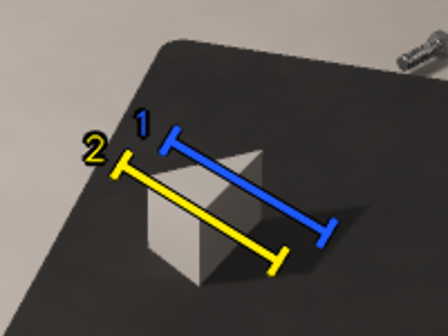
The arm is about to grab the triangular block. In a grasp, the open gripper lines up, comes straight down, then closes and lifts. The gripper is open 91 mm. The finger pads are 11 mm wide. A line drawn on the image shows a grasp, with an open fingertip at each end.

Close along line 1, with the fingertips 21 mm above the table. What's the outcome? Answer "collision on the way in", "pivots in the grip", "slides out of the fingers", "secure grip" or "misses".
secure grip
